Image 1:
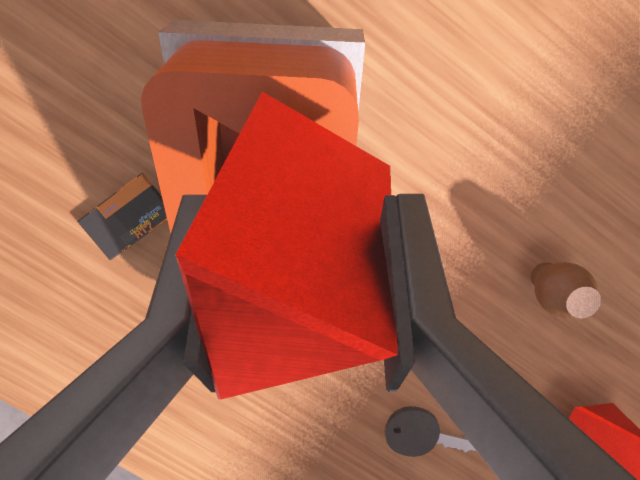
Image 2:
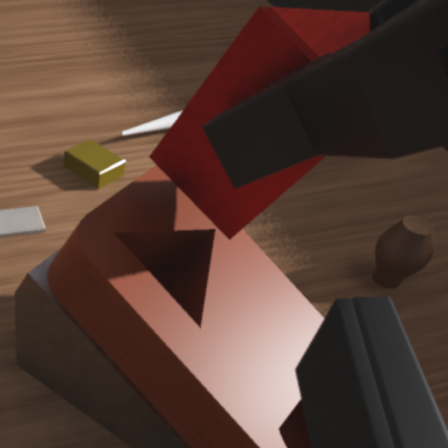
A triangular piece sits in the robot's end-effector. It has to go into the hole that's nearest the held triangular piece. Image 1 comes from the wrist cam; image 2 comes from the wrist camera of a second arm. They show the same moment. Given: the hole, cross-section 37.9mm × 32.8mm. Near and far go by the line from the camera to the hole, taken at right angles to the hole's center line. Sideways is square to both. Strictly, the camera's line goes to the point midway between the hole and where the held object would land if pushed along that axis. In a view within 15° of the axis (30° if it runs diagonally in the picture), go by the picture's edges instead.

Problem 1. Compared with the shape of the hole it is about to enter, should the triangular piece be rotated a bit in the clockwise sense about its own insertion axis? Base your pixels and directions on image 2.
Yes
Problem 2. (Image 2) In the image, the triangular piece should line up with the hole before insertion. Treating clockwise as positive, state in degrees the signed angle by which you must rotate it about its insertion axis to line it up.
+3°
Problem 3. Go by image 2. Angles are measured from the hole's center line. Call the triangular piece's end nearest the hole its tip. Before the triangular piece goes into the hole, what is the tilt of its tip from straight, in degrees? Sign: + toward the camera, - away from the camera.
-4°
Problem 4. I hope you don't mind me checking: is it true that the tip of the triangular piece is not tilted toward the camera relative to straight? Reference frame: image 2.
Yes
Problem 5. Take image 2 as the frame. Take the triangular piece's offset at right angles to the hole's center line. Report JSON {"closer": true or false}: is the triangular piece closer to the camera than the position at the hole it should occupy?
{"closer": false}
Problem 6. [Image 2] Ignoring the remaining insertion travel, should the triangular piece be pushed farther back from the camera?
No.
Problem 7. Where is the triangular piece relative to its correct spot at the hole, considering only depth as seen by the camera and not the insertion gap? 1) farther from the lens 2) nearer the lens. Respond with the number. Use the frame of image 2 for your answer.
1
